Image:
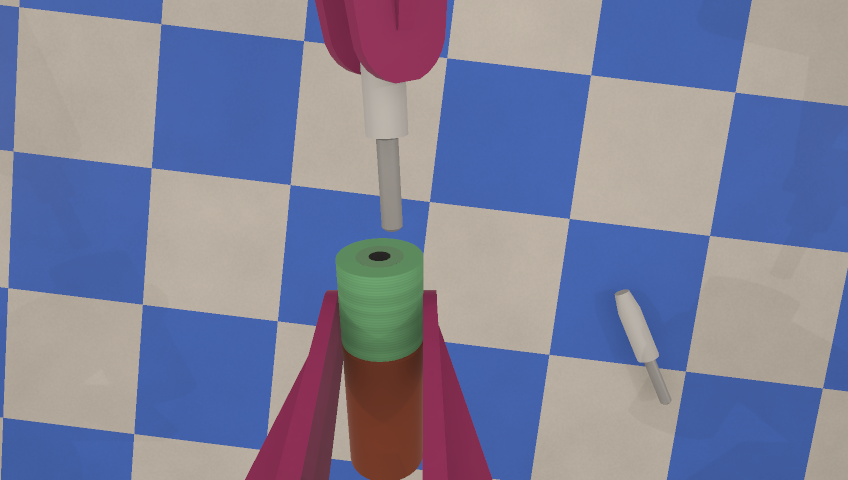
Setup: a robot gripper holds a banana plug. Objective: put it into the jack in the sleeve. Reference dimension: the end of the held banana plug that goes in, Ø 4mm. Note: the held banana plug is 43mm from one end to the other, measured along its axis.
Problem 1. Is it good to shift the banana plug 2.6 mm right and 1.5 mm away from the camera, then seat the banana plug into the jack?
Not yet. That move goes the wrong way. Swing the banana plug's rear end 3 degrees towards the camera, pivoting on its tip. Move the banana plug 2.6 mm left and 1.5 mm away from the camera. Then guide it straight in.
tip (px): (392, 229)
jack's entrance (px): (379, 256)
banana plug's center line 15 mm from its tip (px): (387, 151)
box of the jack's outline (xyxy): [368, 251, 390, 261]
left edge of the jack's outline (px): (368, 256)
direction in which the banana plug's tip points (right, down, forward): [0.03, 0.93, 0.38]
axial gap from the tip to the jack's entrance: 6.5 mm
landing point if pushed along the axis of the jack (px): (393, 259)
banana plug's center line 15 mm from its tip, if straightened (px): (390, 152)
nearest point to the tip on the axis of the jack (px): (378, 226)
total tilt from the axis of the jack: 3 degrees
